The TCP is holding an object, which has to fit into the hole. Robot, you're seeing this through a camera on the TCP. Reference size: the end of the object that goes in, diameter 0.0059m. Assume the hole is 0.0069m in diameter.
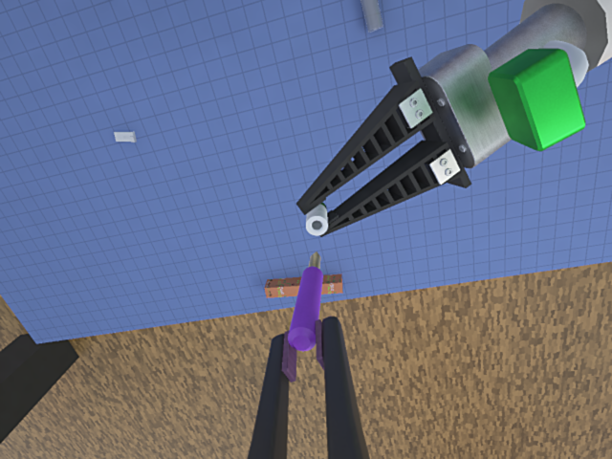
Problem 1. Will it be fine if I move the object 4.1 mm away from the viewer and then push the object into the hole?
Not yet. That move goes the wrong way. Tilt the object's rear end 4 deg to the right and 8 deg away from the viewer, pivoting on its tip. Shift the object 4.1 mm toward the viewer. Then slide it straight in.
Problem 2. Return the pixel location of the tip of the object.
(316, 252)
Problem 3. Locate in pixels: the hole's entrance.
(316, 225)
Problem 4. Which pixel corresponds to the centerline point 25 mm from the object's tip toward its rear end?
(313, 271)
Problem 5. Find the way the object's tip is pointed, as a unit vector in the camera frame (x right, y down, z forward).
[0.10, -0.33, 0.94]
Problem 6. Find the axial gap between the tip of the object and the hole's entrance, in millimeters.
25.4
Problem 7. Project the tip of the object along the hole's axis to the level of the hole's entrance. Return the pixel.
(316, 231)
